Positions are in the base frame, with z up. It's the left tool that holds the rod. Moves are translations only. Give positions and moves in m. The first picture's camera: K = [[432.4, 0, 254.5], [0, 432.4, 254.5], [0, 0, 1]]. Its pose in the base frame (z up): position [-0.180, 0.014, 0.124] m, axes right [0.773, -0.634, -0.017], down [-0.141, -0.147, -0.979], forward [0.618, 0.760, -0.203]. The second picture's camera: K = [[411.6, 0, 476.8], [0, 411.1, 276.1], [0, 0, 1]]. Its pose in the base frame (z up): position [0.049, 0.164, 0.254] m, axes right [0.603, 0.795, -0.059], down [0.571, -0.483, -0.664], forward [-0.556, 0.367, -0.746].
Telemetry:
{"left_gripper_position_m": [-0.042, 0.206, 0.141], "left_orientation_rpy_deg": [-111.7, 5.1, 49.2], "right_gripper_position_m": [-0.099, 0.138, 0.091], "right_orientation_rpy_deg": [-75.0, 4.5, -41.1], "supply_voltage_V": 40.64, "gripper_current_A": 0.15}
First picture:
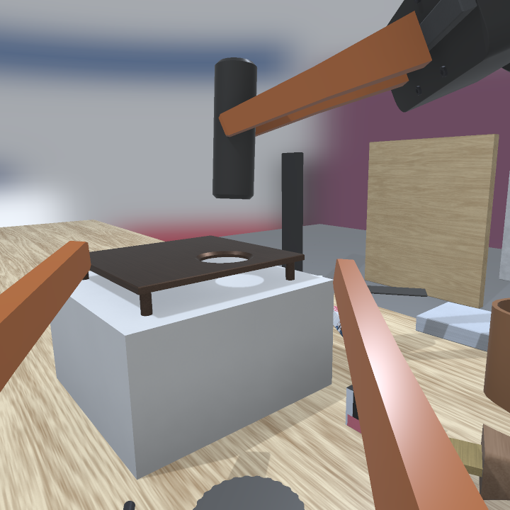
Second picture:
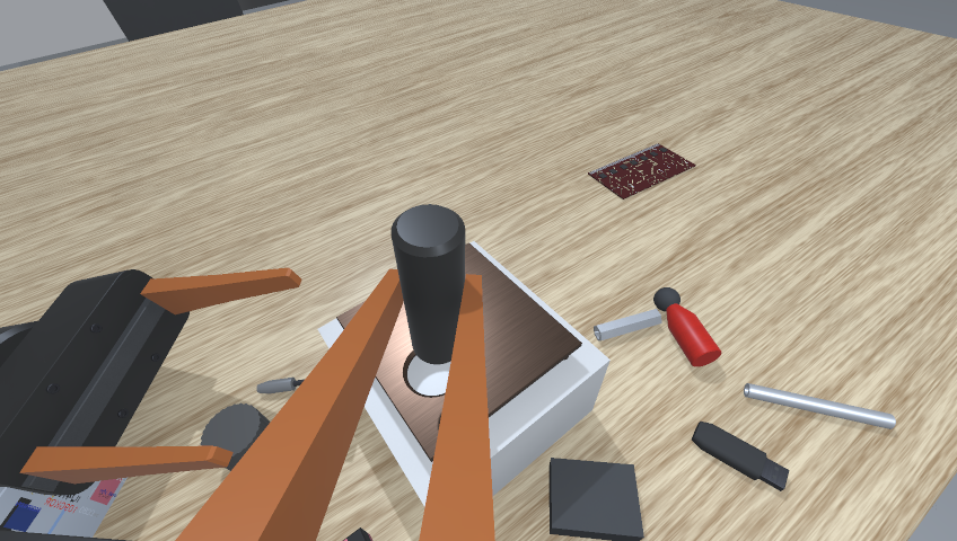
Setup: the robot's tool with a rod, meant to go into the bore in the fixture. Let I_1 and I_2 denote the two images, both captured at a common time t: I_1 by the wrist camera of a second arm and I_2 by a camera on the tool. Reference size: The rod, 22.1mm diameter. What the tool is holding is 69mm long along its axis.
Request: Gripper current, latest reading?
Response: 0.15 A
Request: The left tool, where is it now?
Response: [-0.042, 0.206, 0.141]
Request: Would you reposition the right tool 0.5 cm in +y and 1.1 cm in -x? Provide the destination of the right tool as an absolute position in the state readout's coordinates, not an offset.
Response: [-0.110, 0.143, 0.091]
